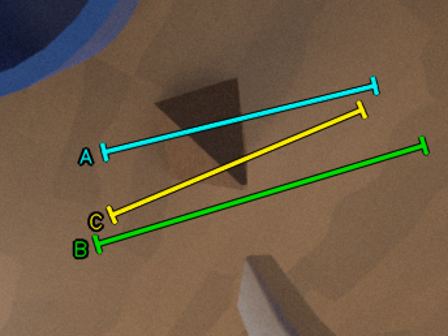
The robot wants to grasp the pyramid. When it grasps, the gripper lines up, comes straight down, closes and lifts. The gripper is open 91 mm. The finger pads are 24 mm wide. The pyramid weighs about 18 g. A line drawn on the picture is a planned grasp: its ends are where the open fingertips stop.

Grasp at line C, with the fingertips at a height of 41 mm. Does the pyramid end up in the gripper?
Yes
